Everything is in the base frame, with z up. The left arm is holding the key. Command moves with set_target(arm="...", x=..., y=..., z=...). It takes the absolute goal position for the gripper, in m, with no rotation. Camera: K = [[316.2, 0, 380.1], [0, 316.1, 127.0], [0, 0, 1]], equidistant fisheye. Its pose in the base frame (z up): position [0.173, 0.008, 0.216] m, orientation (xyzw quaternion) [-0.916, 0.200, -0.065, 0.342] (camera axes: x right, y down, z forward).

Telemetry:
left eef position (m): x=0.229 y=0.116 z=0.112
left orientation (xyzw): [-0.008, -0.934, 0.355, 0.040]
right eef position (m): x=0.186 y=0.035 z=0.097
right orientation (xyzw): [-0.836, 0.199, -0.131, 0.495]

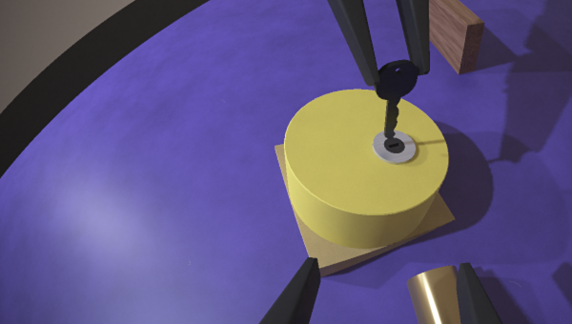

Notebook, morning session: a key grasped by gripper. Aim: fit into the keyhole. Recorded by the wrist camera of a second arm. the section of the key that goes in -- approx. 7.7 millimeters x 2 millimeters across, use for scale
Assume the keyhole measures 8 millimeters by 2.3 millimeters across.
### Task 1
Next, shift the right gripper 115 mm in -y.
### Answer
set_target(arm="right", x=0.186, y=-0.080, z=0.097)
